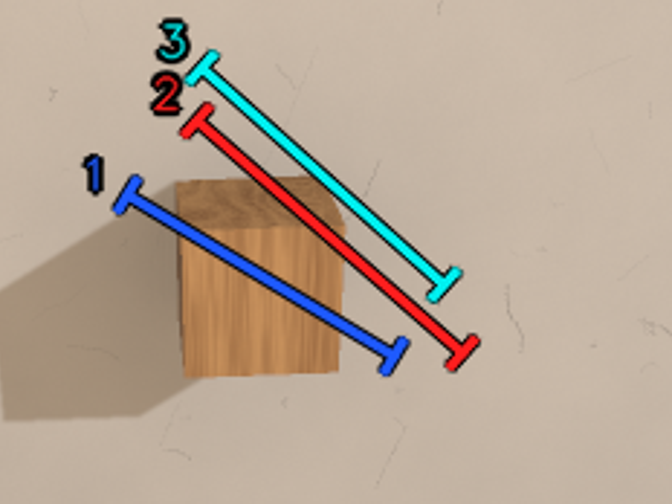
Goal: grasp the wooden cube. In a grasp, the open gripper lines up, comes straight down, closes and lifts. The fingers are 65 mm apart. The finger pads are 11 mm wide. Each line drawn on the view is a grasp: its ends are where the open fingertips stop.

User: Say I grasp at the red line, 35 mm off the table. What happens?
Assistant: The fingers miss it, and close on air.
